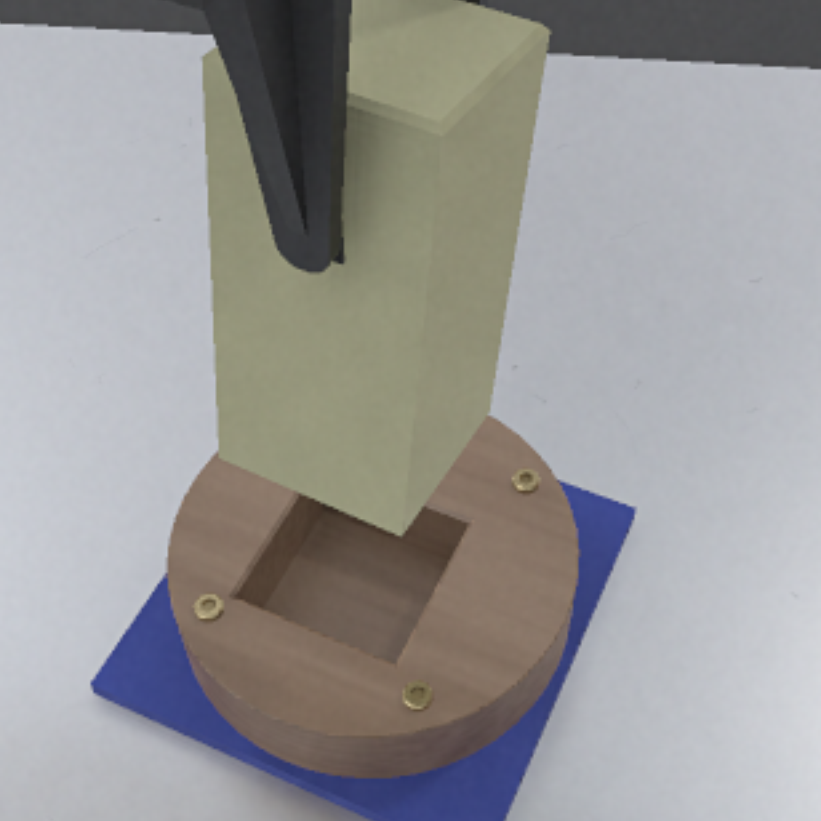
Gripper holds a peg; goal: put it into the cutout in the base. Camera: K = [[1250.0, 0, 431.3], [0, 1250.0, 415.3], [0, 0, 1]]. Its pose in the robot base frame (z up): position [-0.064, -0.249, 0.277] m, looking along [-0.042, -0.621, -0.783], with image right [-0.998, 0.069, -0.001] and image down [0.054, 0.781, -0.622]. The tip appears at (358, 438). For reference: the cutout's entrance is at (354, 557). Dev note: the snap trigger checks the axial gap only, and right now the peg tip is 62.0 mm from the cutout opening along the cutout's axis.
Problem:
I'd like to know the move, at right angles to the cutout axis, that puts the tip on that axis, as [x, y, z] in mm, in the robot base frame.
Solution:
[3.4, -12.7, 0.0]
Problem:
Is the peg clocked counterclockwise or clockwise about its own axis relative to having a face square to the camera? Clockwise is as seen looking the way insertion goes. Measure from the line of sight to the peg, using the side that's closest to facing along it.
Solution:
Clockwise
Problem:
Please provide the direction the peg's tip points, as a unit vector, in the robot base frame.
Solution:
[0.10, 0.15, -0.98]
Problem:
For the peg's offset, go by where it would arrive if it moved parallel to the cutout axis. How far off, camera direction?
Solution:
12.9 mm too close to the camera.
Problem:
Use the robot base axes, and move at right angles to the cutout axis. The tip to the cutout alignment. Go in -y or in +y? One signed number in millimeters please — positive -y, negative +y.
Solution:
+12.7
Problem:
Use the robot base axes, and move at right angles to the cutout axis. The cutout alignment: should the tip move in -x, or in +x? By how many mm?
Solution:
+x, 3.4 mm
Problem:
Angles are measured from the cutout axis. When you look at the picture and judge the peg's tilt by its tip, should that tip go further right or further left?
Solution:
The tip should go further right.
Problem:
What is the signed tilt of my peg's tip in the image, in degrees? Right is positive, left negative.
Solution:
-6°
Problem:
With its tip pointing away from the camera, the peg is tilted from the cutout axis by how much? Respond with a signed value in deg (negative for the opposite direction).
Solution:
-8
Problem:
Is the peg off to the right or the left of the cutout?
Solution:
It's off to the right.
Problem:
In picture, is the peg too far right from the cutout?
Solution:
Yes
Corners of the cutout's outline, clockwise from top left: (317, 463), (469, 521), (395, 662), (234, 595)
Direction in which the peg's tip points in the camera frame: [-0.09, 0.73, 0.68]
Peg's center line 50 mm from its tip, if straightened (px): (343, 246)
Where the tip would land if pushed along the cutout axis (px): (371, 604)
